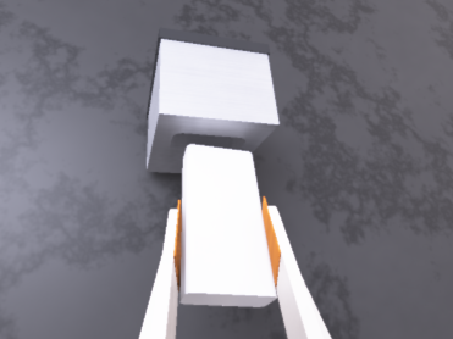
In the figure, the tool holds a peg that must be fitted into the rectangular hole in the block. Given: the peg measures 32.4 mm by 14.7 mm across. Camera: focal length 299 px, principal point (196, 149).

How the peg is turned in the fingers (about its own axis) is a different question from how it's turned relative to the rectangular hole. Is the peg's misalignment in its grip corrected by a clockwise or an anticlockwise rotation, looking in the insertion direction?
Anticlockwise
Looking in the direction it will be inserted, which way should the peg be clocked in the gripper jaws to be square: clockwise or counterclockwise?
Counterclockwise
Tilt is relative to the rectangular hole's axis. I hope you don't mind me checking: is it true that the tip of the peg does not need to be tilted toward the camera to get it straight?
No
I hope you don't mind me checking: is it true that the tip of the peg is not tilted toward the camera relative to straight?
Yes
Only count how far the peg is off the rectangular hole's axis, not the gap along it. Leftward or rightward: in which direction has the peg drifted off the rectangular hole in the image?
Rightward
